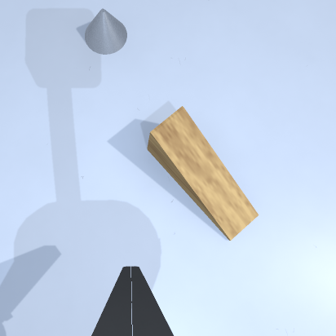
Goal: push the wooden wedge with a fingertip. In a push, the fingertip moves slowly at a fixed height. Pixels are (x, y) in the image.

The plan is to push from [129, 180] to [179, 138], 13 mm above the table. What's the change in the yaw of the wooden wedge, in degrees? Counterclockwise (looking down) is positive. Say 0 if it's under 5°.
-25
